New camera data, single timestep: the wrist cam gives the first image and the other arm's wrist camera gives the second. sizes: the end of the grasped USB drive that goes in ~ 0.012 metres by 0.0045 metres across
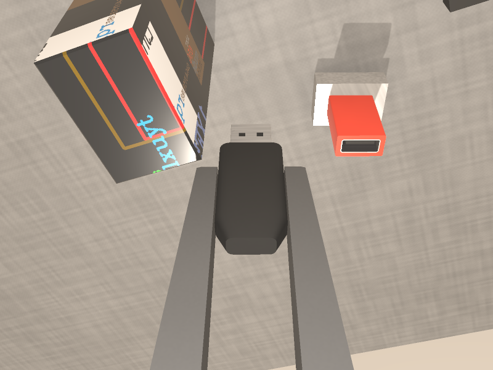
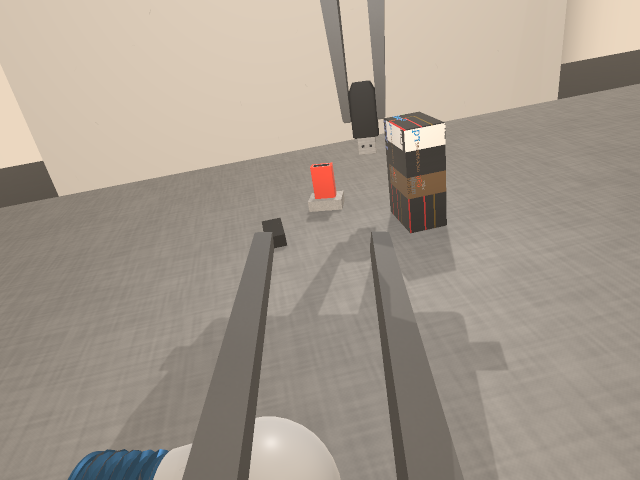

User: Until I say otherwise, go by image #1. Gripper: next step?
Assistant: Move the grasped USB drive 33.8 mm to the right and 20.4 mm further from the camera. Then guide it straight in.
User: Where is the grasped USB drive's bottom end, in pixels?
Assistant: (250, 129)
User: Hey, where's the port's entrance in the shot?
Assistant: (360, 146)
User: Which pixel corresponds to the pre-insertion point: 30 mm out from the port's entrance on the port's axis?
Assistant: (376, 207)
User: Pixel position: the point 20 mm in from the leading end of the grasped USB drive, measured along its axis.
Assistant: (250, 171)
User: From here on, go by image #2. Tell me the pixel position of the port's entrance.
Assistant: (321, 165)
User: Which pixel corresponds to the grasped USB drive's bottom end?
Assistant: (367, 153)
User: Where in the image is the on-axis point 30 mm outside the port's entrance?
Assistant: (315, 125)
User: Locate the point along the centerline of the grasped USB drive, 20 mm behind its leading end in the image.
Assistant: (365, 124)
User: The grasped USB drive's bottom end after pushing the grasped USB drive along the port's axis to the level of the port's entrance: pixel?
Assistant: (369, 166)
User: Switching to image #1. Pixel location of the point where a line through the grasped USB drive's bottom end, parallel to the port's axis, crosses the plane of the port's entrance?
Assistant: (250, 111)
